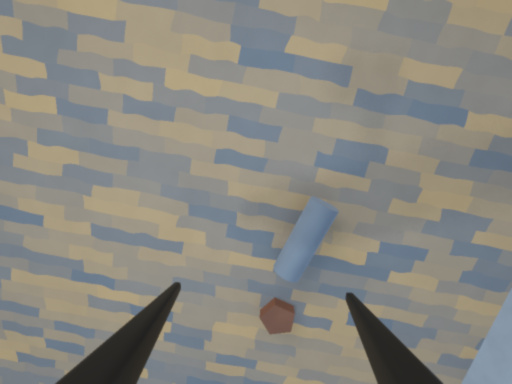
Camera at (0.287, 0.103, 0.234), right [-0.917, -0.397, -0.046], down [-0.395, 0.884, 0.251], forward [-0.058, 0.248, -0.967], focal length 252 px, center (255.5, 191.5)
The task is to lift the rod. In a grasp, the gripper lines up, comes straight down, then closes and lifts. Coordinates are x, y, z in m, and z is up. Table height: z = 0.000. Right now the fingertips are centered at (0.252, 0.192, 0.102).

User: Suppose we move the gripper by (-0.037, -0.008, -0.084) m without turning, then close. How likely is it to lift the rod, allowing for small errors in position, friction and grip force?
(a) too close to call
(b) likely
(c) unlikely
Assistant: a

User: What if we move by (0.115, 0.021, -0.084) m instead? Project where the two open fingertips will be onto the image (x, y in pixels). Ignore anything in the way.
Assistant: (88, 201) and (194, 207)

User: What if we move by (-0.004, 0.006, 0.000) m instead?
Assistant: (184, 296) and (346, 306)

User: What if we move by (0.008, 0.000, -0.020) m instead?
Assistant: (180, 263) and (326, 271)

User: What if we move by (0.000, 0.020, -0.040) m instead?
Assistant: (189, 274) and (317, 282)
